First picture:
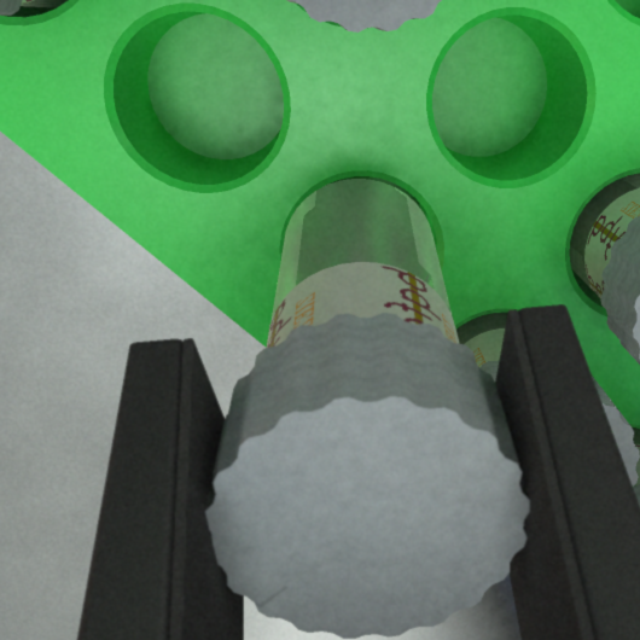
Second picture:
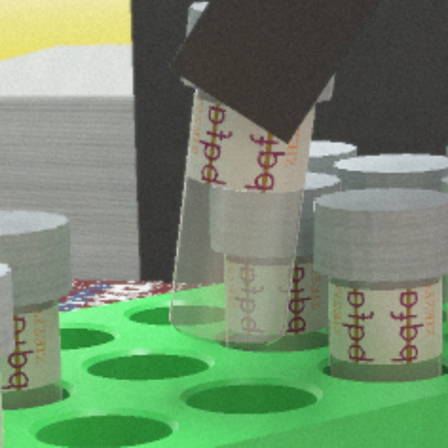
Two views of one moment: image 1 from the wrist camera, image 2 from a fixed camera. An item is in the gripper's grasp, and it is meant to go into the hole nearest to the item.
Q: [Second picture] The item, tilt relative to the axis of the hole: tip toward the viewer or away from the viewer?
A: away

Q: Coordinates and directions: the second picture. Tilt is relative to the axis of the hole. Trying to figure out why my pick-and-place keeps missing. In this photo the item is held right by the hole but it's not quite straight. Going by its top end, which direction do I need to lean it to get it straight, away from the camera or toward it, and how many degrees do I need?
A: Away from the camera, 2.7°

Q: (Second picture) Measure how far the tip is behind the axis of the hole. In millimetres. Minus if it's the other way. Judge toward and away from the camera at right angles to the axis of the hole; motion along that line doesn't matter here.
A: -0.4

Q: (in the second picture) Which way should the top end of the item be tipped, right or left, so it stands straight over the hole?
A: It should be tipped left.

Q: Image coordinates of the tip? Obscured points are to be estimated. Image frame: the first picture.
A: (359, 248)

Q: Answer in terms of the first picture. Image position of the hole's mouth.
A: (363, 253)

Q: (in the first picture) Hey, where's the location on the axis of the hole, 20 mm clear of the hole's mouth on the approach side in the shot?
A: (370, 296)

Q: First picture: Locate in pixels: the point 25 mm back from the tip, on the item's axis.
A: (363, 342)

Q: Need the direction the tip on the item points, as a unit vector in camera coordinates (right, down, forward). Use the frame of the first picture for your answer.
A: [-0.10, -0.52, 0.85]

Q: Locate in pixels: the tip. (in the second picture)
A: (226, 331)

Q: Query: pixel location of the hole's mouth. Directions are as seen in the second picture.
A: (251, 395)

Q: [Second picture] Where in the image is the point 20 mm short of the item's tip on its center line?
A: (240, 215)

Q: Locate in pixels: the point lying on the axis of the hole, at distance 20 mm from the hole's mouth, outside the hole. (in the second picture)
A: (248, 279)

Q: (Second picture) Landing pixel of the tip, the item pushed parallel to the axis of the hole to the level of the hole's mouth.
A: (227, 396)

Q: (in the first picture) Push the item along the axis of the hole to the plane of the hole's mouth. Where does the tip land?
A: (356, 227)

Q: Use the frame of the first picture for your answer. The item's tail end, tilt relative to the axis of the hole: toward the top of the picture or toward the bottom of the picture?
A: down

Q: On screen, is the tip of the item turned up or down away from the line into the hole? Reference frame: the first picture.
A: up

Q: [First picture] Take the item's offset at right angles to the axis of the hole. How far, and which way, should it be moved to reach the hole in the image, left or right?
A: 0.8 mm right

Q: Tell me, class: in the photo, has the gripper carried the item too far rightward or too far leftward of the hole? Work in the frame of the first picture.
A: It has carried it too far leftward.
